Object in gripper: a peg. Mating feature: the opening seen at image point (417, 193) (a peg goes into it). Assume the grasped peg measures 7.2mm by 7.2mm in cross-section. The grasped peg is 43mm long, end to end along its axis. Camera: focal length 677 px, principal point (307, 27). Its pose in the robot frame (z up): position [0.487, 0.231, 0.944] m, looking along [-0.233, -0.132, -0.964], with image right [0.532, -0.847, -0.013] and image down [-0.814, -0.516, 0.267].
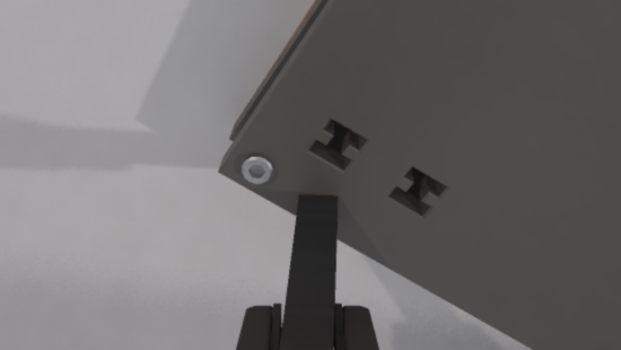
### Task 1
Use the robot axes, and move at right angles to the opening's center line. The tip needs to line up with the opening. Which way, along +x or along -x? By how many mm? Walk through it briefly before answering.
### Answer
Move right ≈ 18.3 mm, along [0.58, -0.81, 0.05]
Move farther from the camera ≈ -3.5 mm, along [-0.81, -0.58, -0.07]
x: 18.3 × 0.58 + -3.5 × -0.81 = 13.4 mm
Final answer: +x, 13.4 mm
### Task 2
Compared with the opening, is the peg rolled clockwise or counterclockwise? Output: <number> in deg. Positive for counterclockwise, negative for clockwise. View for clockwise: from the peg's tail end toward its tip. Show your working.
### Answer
Across its tip, its midline runs from (299, 211) to (337, 212)
Matched to the opening, that would run from (301, 202) to (334, 220)
So it's rolled about 32° counterclockwise
Final answer: 32
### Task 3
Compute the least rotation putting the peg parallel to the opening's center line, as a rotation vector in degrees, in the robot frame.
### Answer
[0, 0, 0]
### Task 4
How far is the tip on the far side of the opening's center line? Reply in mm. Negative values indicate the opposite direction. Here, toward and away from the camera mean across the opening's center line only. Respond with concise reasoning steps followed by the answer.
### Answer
Tip at (318, 211), opening at (417, 193)
Gap along the axis ≈ 0.1 mm
Pushed straight in, it lands at (318, 211)
Its miss has a component of 16.4 px farther from the camera
Scale that way ≈ 4.65 px/mm
Offset = 16.4 / 4.65 = 3.5 mm
Final answer: 3.5
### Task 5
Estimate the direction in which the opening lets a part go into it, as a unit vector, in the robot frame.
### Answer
[0.09, 0.00, -1.00]
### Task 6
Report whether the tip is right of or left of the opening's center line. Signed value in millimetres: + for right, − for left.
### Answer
-18.3
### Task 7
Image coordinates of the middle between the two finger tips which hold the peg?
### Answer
(307, 319)
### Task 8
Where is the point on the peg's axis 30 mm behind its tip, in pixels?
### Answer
(308, 335)
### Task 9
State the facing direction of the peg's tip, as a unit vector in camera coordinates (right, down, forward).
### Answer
[0.06, -0.34, 0.94]
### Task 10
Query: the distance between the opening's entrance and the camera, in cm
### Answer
12.8 cm
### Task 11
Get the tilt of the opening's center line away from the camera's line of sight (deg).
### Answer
34 degrees
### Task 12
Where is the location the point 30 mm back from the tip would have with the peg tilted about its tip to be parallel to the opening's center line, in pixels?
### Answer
(308, 335)
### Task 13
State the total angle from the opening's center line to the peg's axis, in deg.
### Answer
0 degrees
